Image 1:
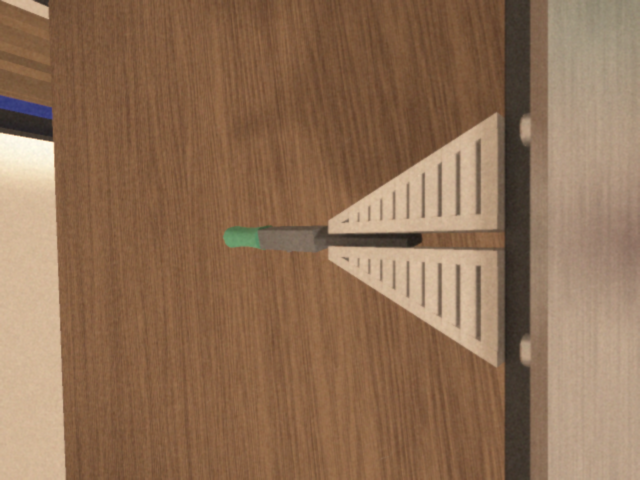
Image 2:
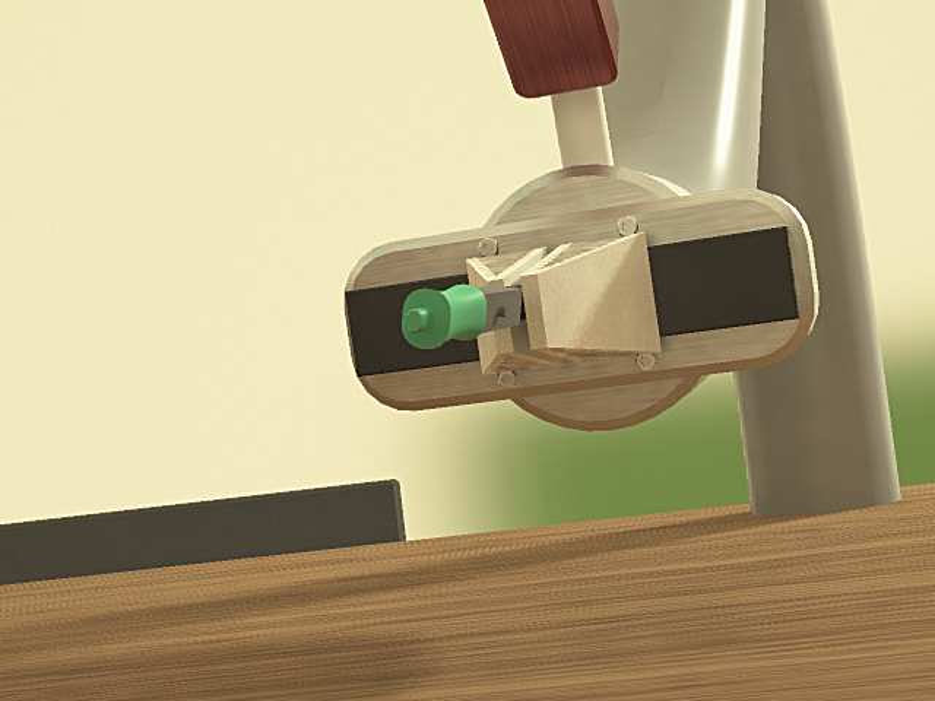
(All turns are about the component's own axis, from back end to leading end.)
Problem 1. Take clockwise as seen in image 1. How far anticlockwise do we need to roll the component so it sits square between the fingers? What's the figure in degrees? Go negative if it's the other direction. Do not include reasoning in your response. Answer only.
-13.5
